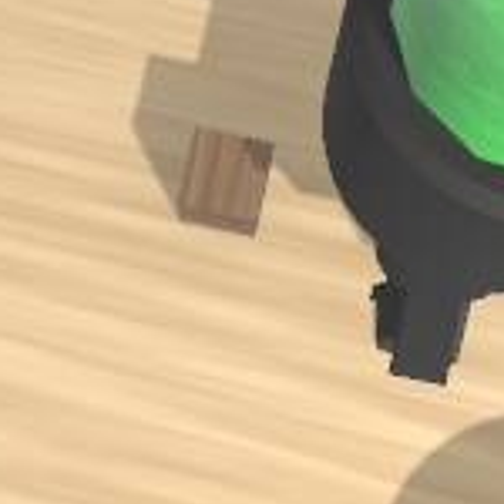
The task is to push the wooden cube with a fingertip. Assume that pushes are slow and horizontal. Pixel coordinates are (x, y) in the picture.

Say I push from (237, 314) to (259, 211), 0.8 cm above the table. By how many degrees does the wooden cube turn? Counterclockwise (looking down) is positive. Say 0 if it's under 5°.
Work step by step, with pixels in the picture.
In the picture, it goes mostly up.
The center of mass is at (225, 183).
The push's line passes right of the center of mass.
Pushing up, right of the center of mass, turns it counterclockwise.
Answer: 50
